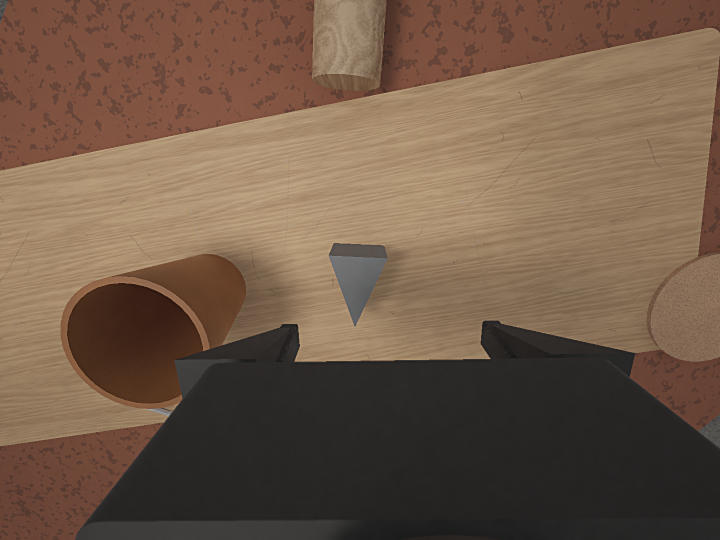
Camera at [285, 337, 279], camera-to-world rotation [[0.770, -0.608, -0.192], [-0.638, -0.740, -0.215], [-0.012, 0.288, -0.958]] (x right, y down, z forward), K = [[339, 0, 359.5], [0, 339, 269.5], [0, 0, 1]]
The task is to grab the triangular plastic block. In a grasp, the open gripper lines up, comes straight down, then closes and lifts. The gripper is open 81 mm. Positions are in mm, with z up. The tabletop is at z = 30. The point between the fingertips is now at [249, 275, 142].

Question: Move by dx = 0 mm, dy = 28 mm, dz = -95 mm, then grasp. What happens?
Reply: It's held firmly, and lifts cleanly.
